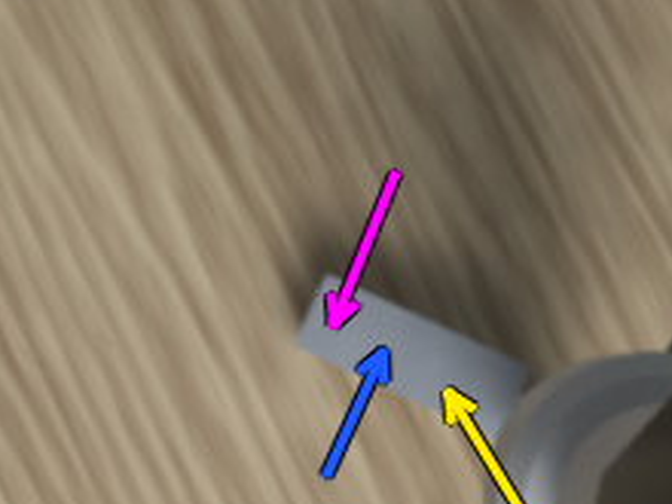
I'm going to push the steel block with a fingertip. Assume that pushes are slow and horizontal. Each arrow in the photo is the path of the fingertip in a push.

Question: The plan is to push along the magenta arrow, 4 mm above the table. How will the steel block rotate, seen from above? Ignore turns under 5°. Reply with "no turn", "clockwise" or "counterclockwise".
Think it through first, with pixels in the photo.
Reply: The push goes from [395, 174] to [333, 323].
In the photo, it goes mostly down.
The center of mass is at [411, 357].
The push's line passes left of the center of mass.
Pushing down, left of the center of mass, turns it counterclockwise.
Answer: counterclockwise
